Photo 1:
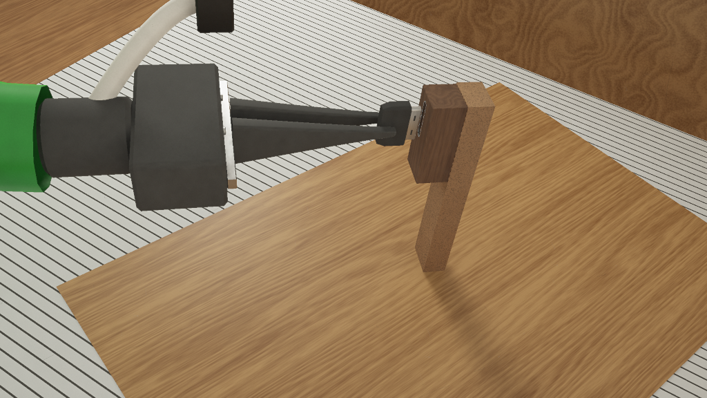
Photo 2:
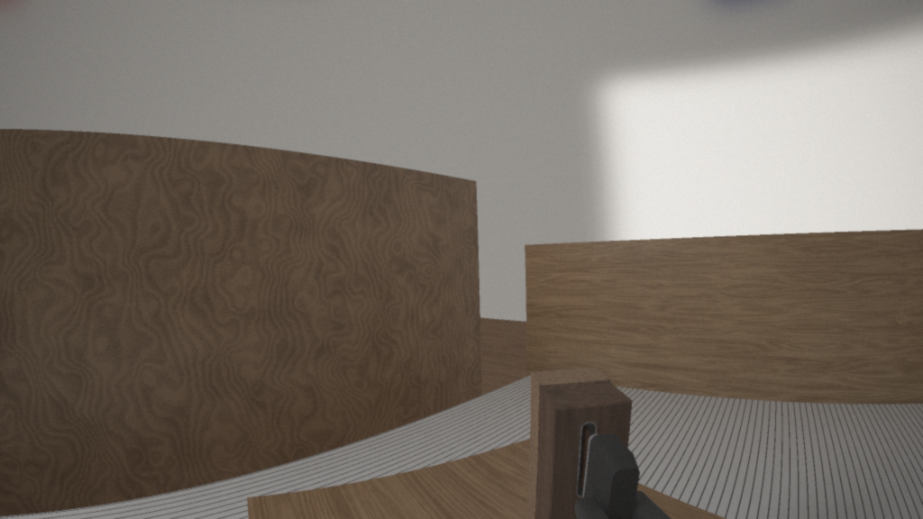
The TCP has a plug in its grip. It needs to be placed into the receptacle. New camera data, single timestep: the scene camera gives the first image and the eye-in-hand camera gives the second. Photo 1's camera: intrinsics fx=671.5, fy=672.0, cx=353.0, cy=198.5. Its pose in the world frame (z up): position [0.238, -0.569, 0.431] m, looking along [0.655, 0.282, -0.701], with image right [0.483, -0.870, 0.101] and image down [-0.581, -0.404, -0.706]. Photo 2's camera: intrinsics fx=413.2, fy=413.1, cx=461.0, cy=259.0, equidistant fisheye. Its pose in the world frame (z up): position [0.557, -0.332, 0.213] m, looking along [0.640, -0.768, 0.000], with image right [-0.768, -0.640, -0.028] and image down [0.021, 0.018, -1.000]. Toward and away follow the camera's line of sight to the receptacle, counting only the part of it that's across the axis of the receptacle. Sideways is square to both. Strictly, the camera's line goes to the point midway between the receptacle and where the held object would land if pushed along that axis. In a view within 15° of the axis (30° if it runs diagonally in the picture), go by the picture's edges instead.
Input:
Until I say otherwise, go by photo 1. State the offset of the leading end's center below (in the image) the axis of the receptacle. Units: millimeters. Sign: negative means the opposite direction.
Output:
2.7

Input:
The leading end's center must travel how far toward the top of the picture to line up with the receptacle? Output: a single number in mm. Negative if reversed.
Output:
2.7

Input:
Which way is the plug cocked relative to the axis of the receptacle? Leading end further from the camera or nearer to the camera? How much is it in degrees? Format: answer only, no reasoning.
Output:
1° further

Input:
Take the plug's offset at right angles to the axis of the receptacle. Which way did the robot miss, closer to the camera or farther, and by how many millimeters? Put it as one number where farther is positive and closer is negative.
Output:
+0.9 mm
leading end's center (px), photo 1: (417, 123)
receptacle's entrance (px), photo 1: (421, 119)
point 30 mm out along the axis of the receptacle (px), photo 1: (380, 120)
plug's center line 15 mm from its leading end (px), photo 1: (396, 123)
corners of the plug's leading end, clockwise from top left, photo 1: (420, 105), (421, 109), (414, 140), (412, 136)
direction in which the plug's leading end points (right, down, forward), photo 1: [0.97, -0.06, 0.22]
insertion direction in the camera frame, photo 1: [0.98, -0.06, 0.20]
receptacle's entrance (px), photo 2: (586, 461)
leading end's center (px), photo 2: (591, 471)
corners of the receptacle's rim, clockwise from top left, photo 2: (582, 424), (595, 423), (589, 494), (577, 496)
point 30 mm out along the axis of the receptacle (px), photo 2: (614, 507)
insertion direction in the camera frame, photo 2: [0.00, 0.00, 1.00]
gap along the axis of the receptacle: 3.2 mm
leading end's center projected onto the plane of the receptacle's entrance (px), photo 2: (588, 467)
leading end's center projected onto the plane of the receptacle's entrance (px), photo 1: (421, 122)
